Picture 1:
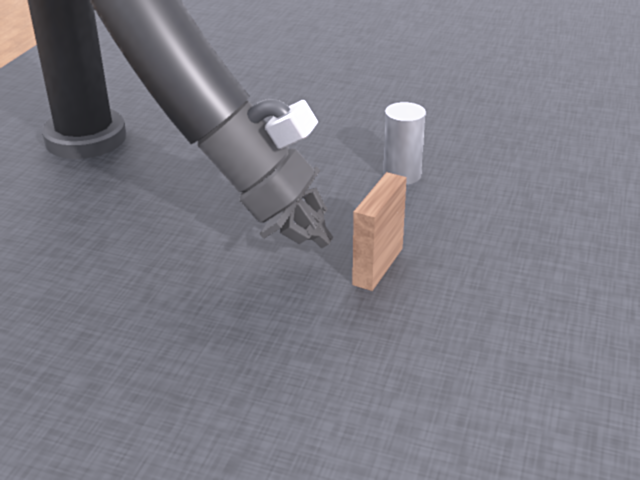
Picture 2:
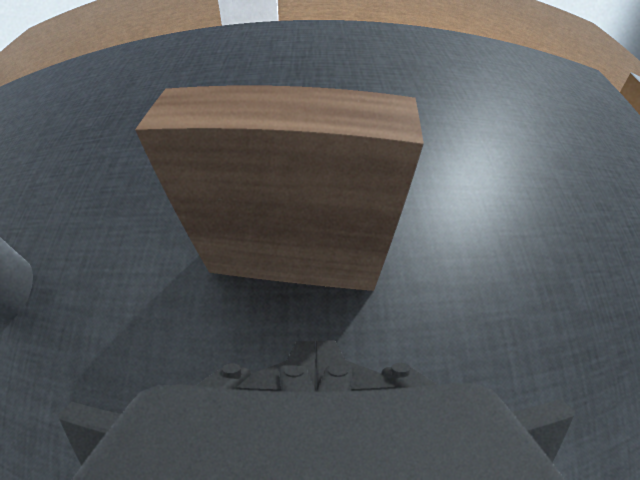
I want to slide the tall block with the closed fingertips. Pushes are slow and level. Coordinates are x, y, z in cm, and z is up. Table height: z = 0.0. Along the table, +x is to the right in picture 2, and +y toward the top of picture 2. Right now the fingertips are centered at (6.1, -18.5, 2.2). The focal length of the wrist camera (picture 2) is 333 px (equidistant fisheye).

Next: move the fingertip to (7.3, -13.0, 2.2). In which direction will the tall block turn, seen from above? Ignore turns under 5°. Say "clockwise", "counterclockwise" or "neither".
counterclockwise

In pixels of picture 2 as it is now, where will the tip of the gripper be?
(346, 209)

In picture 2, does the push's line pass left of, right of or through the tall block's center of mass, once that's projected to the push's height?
Right of it
